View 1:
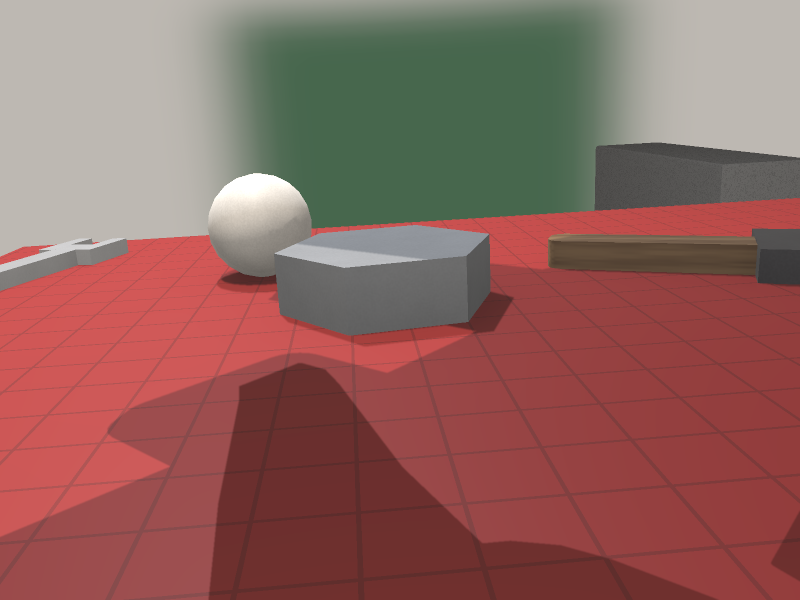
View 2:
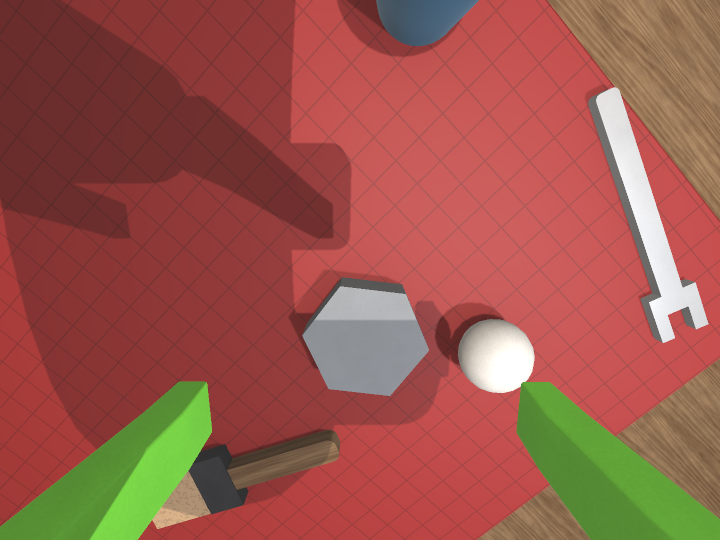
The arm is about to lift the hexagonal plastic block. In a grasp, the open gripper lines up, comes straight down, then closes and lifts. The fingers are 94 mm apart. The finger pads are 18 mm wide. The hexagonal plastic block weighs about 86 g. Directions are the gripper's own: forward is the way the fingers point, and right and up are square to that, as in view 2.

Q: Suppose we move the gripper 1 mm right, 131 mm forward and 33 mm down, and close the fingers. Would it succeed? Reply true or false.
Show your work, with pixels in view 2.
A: Open fingertips: (294, 336) and (437, 336)
Their height above the table: 13 mm
Way in: clear.
The fingers overlap it by 9 mm from their tips.
Width at the pads: 79 mm
Once gripped, the pads press on it head-on.
Weight: about 86 g
Center of mass: (365, 335), 0 mm horizontally from the middle of where it's gripped
The pads can hold that.
Answer: true
